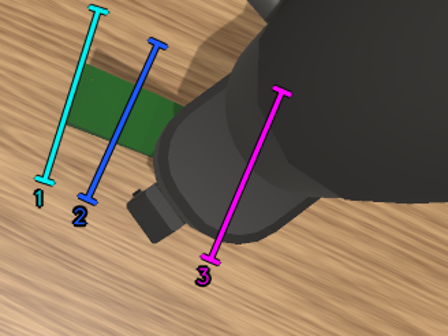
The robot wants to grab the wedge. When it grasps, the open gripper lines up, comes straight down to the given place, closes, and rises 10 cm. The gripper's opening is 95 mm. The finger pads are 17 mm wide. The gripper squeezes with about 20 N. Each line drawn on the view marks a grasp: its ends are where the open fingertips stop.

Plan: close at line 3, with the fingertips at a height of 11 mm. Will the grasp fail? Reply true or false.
true
